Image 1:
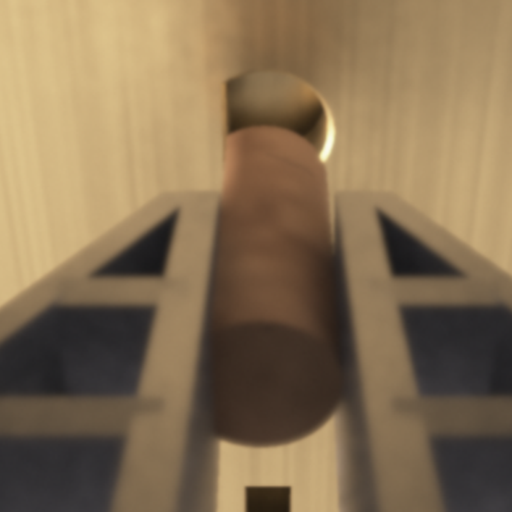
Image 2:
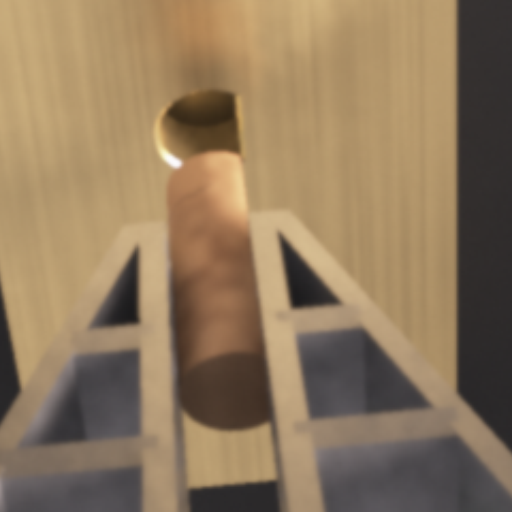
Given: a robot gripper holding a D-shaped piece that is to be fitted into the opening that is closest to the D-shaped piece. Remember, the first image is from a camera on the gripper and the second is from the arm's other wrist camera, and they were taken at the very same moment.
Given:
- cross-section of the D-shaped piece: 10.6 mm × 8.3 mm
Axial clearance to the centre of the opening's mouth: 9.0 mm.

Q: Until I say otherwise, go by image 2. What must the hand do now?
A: It's lined up and straight, so push it straight in.
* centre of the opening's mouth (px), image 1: (265, 131)
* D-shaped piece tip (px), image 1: (264, 182)
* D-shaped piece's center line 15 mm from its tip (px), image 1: (262, 288)
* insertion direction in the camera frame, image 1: [0.00, -0.54, 0.84]
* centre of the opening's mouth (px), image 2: (208, 132)
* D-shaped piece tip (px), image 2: (214, 189)
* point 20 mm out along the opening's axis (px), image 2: (222, 268)
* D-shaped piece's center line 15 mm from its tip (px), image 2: (226, 300)
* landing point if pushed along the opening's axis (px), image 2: (208, 132)
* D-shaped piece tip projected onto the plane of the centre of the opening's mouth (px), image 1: (265, 132)
